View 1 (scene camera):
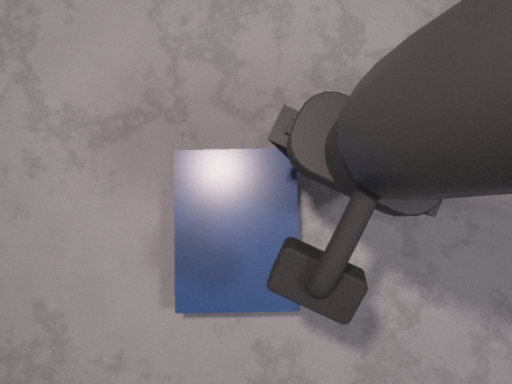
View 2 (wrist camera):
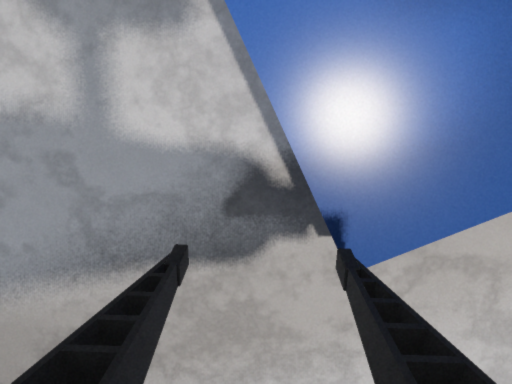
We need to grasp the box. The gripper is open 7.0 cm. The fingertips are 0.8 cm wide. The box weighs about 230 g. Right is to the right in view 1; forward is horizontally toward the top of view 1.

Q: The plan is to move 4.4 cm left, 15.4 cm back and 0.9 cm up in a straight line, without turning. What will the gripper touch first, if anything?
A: Nothing
